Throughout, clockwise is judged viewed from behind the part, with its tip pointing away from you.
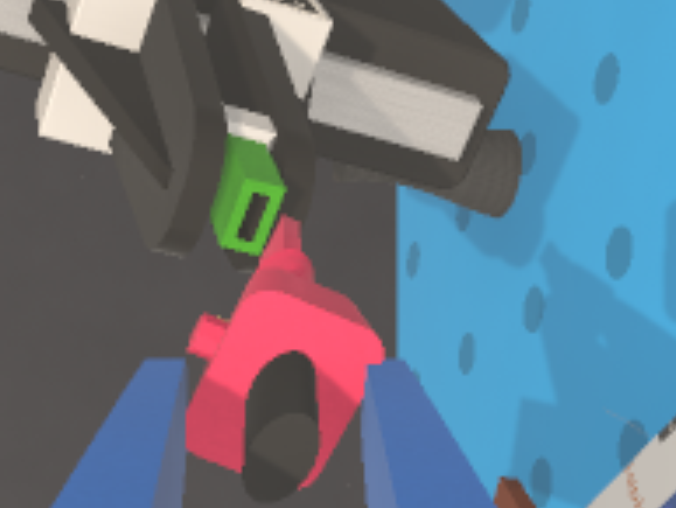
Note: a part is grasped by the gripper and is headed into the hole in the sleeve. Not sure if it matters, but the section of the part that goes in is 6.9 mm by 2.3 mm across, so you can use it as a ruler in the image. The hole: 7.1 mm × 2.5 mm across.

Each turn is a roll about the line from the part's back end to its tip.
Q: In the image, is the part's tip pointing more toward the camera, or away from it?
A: Away
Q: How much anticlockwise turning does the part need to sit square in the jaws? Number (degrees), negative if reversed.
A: 25
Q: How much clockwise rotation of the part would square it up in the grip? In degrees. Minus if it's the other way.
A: -25
